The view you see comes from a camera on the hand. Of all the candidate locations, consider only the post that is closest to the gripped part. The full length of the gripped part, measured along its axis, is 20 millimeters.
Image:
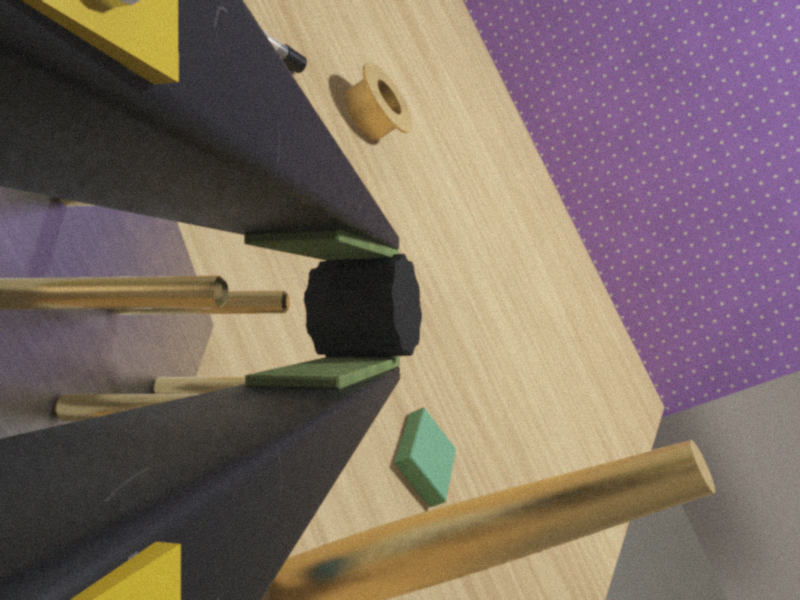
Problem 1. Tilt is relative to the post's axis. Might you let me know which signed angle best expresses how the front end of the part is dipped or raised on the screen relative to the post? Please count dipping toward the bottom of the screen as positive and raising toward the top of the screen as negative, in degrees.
+3°

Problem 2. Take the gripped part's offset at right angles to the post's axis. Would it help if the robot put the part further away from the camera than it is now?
No

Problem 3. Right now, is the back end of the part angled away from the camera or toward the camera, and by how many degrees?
Toward the camera, 13 degrees

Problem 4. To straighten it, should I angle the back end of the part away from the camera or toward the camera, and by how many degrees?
Away from the camera, 13 degrees

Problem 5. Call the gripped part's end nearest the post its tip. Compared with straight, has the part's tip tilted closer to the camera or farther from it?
Farther from the camera.

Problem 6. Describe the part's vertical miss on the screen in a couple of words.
Too far down
